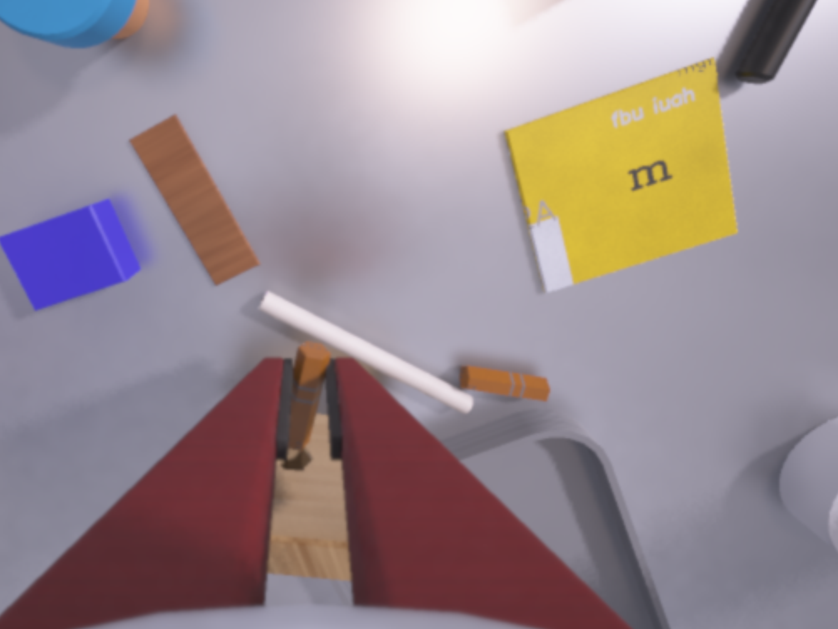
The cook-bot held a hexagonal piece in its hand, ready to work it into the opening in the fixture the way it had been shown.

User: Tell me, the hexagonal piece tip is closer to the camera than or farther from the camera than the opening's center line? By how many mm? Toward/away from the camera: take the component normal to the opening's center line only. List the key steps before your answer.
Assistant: Tip at (293, 440), opening at (293, 456)
Gap along the axis ≈ 6.9 mm
Pushed straight in, it lands at (291, 462)
Its miss has a component of 6.2 px closer to the camera
Scale that way ≈ 2.85 px/mm
Offset = 6.2 / 2.85 = 2.2 mm
Final answer: 2.2 mm closer
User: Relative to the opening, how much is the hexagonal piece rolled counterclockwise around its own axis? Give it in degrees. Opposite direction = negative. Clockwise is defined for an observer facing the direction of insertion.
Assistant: 1
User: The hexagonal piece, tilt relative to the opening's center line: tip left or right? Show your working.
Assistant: Tip at (293, 440)
20 mm back along its center line: (309, 373)
If it were straight, that would be at (299, 372)
The difference has a component of 9.4 px right
At about 4.0 px/mm, that's 9.4 / 4.0 = 2.4 mm
Its tail end leans asin(2.4 / 20) = 7° that way, so its tip points left
Final answer: Left
